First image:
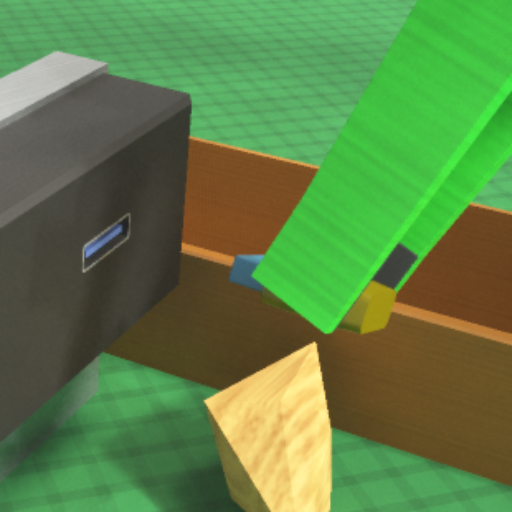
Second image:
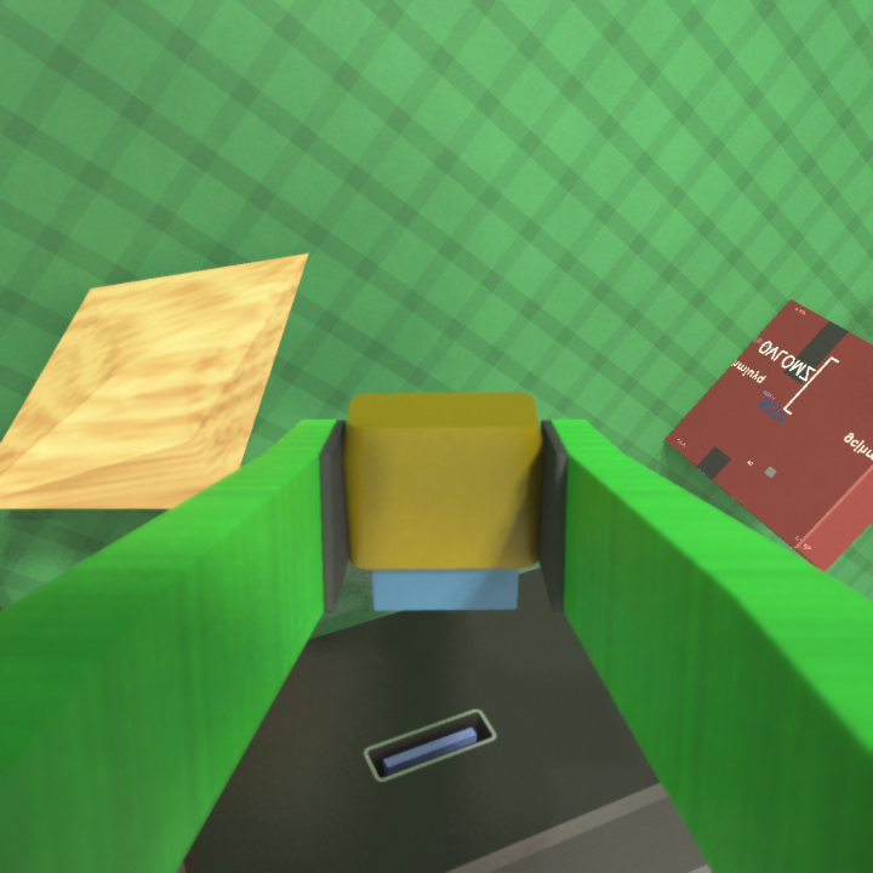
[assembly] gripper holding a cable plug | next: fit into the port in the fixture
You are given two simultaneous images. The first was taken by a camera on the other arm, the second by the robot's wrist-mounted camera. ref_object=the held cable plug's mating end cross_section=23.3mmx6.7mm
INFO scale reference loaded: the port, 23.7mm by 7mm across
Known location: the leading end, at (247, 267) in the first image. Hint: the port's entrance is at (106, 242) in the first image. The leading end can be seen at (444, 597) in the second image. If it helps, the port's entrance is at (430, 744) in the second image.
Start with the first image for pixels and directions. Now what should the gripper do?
Turn the cable plug 25° anticlockwise, as seen from its back end. Shift the cable plug 4.8 mm toward the bottom of the picture and 3.3 mm further from the camera. Then slide it straight in.
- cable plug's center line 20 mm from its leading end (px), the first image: (319, 291)
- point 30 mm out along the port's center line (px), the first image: (203, 272)
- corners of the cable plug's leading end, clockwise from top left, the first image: (235, 255), (266, 254), (258, 278), (227, 280)
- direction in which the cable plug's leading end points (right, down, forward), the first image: [-0.85, -0.32, 0.42]
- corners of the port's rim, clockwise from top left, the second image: (366, 751), (477, 711), (493, 736), (379, 779)
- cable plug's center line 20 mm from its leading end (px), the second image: (443, 497)
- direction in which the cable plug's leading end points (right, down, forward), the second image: [0.01, 0.85, 0.52]
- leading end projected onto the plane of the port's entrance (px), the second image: (444, 766)
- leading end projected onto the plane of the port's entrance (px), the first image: (106, 223)
